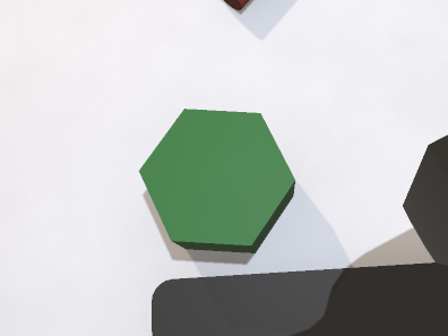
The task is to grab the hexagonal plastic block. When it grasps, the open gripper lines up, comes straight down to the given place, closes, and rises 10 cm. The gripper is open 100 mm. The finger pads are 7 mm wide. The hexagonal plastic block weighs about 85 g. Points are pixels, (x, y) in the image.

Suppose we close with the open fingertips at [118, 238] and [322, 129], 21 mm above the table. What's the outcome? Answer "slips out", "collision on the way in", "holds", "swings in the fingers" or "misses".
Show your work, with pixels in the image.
Way in: clear.
The fingers overlap it by 14 mm from their tips.
Width at the pads: 55 mm
Once gripped, the pads press on it head-on.
Weight: about 85 g
Center of mass: [221, 184], 0 mm horizontally from the middle of where it's gripped
The pads can hold that.
Answer: holds
